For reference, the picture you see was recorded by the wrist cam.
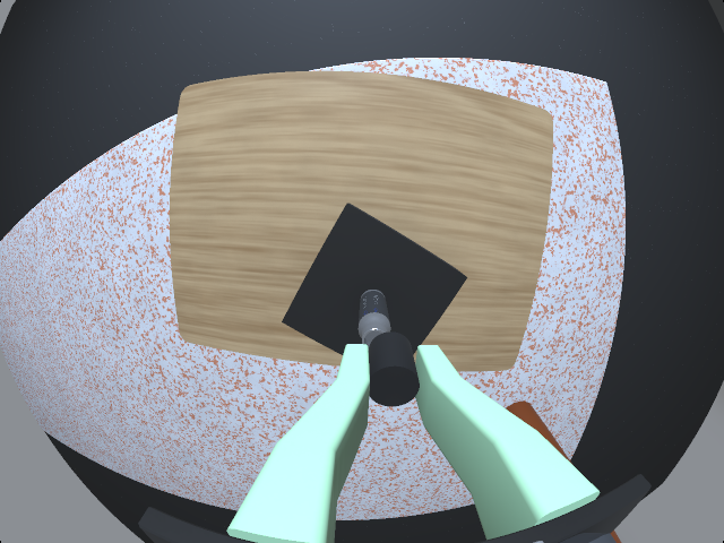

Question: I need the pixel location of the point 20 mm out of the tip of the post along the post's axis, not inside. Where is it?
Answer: (376, 358)
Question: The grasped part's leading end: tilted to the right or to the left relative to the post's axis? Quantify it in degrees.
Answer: Right, 2 degrees
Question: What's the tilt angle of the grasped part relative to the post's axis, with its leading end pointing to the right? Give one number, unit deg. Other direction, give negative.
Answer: 2
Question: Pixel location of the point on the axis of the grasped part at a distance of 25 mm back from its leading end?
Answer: (392, 380)
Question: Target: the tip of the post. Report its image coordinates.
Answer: (375, 340)
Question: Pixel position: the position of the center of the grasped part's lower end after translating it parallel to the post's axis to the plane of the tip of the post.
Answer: (386, 327)
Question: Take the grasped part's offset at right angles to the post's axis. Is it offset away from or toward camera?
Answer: Toward
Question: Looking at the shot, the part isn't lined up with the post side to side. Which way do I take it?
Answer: Left
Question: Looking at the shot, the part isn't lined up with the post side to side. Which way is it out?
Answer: Right
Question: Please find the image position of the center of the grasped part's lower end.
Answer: (390, 350)
